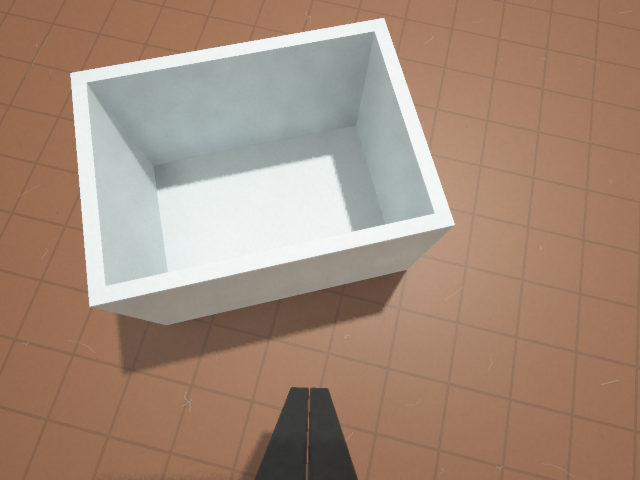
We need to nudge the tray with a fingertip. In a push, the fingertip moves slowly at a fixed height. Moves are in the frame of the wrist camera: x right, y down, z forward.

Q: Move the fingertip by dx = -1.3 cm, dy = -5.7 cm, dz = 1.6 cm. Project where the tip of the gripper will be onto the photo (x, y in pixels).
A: (262, 168)

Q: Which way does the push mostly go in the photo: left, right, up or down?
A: up

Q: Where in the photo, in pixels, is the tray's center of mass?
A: (266, 192)

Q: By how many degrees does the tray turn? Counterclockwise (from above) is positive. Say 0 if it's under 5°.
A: 0
